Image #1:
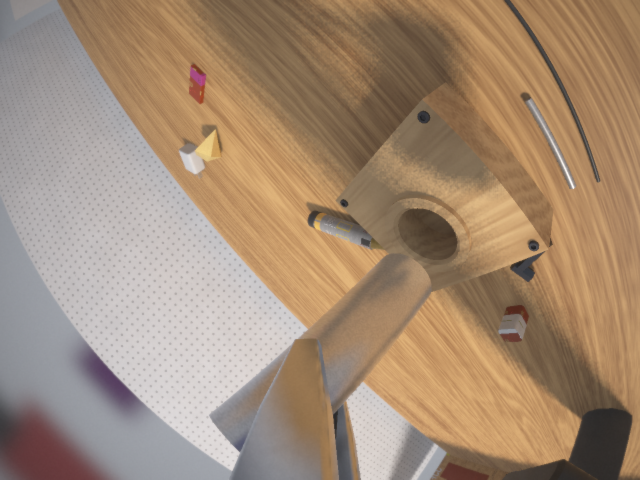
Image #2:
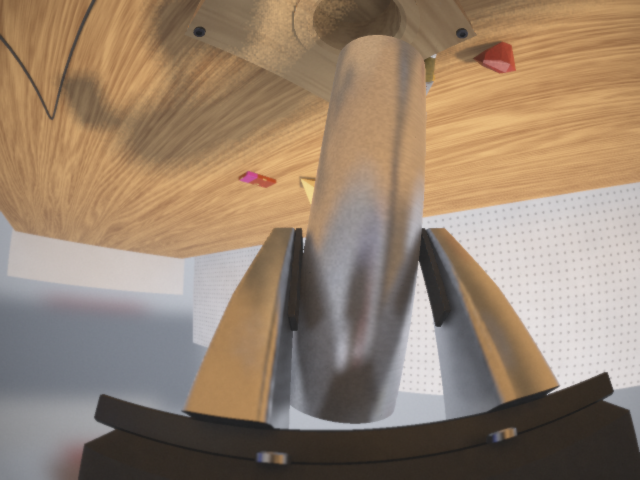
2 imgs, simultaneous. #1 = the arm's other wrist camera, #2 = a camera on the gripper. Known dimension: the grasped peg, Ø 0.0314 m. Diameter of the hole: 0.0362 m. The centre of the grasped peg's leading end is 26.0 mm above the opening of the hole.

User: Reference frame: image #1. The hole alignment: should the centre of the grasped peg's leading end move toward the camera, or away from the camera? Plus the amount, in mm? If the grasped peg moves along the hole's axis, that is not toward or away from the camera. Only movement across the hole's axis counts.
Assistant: toward, 6.2 mm

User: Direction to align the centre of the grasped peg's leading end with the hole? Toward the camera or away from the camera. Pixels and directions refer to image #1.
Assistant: toward

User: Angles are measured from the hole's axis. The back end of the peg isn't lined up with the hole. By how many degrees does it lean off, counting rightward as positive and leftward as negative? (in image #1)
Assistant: -5°

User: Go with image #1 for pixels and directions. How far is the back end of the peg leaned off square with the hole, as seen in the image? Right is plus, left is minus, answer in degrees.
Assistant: -5°

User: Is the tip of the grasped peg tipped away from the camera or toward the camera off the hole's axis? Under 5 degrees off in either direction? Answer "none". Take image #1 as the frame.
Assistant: away

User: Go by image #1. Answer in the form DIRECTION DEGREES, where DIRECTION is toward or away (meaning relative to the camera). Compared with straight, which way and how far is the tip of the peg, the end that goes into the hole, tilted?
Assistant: away 8
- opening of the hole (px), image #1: (425, 237)
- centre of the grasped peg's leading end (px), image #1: (404, 279)
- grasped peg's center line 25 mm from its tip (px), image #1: (377, 310)
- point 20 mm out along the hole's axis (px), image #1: (409, 262)
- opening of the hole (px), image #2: (357, 24)
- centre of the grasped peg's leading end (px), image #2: (381, 67)
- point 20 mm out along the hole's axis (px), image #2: (361, 55)
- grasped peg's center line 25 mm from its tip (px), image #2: (376, 122)
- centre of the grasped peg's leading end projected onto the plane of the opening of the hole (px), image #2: (374, 25)
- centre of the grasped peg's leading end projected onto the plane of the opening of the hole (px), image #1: (425, 246)

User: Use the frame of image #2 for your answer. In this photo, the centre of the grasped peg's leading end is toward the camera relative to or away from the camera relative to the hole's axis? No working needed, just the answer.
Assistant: away
